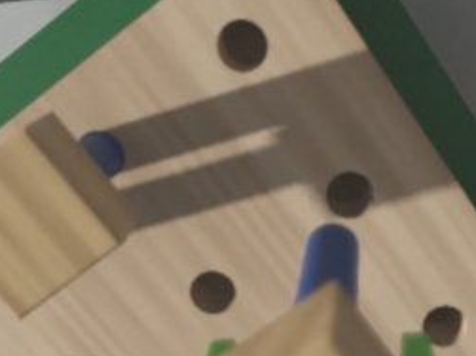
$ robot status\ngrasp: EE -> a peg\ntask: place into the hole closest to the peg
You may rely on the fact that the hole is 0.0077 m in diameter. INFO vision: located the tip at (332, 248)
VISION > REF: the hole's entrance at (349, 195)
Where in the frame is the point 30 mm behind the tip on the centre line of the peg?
(322, 336)

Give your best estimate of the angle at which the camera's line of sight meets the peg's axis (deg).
18°

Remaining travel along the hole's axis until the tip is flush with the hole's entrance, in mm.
Hard to tell when looking along the axis: about 19 to 35 mm. A side view would help.

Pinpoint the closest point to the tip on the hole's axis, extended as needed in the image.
(359, 243)

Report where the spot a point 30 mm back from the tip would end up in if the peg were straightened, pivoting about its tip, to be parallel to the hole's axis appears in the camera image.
(341, 329)

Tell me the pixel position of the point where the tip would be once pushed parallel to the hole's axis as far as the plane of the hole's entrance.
(327, 199)

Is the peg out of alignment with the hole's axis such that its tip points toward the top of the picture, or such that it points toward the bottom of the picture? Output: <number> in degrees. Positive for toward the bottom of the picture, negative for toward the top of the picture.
-2

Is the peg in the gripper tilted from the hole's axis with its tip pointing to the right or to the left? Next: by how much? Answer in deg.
Right, 4°

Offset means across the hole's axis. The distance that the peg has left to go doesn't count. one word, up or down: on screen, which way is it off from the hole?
down
